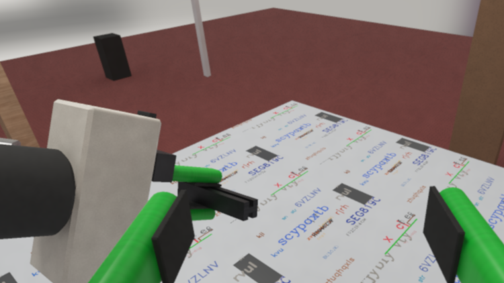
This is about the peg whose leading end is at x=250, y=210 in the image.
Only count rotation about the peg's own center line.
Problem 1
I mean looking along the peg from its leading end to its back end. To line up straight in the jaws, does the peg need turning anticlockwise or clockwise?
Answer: clockwise
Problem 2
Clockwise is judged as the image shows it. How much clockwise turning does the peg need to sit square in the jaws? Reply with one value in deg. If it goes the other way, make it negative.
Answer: 10
